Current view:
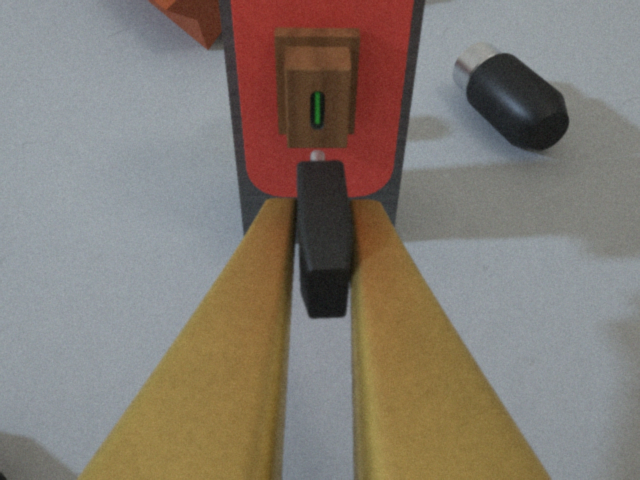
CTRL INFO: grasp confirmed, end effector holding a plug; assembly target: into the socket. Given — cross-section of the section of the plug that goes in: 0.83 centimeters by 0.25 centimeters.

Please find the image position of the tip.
[317, 167]

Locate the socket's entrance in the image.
[317, 111]

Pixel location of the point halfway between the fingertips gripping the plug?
[323, 206]

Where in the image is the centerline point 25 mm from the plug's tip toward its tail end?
[326, 272]

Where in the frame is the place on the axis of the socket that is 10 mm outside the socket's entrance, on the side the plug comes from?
[318, 142]

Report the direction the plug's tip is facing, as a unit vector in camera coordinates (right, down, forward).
[-0.06, -0.70, 0.71]

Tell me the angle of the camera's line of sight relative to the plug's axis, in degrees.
38 degrees

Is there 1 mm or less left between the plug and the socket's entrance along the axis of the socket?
no

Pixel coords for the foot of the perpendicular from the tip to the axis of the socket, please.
[318, 147]

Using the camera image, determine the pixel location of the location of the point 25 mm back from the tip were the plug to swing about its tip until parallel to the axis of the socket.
[319, 271]

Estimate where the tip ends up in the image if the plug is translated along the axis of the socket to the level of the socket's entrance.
[316, 131]

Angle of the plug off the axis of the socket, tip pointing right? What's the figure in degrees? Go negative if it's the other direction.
-2

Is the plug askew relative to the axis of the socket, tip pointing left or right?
left

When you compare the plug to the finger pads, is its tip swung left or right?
left

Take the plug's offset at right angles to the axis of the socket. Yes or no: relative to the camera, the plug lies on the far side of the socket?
Yes

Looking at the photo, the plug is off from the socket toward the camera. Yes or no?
No
